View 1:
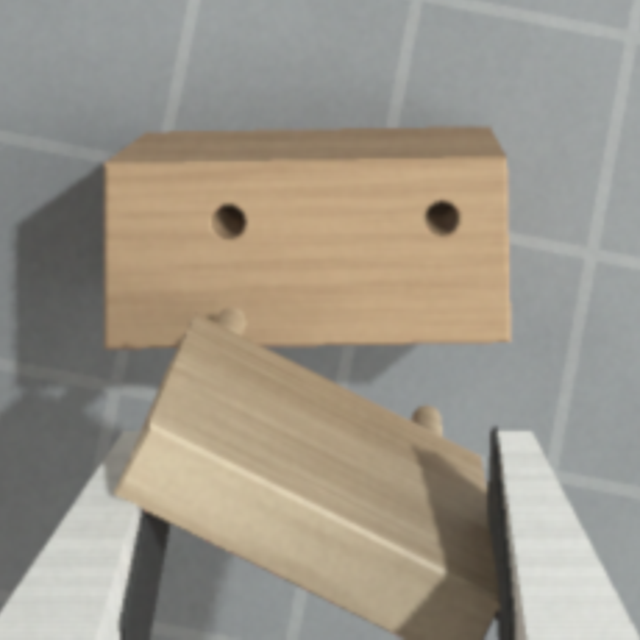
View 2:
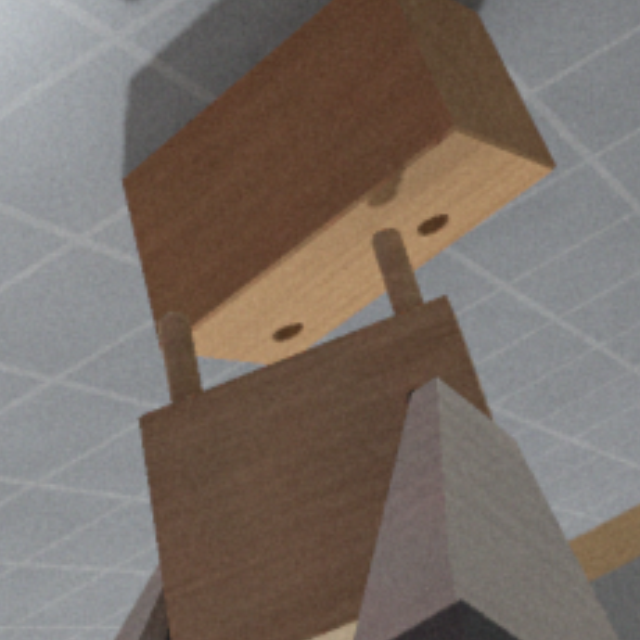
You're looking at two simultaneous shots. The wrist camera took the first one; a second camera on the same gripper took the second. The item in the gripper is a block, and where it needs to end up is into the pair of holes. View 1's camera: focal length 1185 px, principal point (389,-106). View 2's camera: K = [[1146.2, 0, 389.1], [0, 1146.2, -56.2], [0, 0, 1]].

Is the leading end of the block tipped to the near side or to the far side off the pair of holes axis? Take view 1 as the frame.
Near side
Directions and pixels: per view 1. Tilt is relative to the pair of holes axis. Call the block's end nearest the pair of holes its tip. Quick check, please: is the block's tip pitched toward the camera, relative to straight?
Yes
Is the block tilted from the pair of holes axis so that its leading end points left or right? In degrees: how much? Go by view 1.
Left, 1°
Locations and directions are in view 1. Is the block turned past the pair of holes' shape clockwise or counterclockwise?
clockwise
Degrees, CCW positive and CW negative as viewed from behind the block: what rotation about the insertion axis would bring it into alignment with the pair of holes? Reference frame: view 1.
28°
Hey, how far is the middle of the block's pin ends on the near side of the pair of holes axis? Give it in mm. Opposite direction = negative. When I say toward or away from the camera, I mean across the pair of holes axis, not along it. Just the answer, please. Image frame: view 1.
-20.0
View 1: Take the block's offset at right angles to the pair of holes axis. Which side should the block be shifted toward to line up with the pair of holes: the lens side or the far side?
the lens side
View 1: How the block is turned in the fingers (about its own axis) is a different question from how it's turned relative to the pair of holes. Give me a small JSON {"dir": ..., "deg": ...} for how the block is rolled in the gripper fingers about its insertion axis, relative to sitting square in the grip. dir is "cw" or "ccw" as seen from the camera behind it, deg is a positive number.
{"dir": "cw", "deg": 27}
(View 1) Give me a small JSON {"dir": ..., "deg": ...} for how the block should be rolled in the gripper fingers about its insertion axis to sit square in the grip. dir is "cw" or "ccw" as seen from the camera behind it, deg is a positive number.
{"dir": "ccw", "deg": 27}
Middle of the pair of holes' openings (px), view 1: (334,220)
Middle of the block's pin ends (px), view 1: (328,369)
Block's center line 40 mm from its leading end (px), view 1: (311,527)
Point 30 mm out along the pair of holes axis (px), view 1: (322,278)
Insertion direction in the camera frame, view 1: [0.00, 0.05, 1.00]
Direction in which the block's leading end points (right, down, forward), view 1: [-0.01, -0.02, 1.00]
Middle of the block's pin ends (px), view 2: (278,275)
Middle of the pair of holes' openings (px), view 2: (359,280)
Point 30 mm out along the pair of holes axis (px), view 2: (430,479)
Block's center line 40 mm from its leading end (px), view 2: (358,587)
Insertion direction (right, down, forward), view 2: [-0.34, -0.71, 0.62]
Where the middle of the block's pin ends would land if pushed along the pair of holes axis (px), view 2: (273,257)
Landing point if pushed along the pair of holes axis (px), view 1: (329,362)
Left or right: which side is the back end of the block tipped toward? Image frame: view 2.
Left
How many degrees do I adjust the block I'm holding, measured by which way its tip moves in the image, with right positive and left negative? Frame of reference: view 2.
-3°
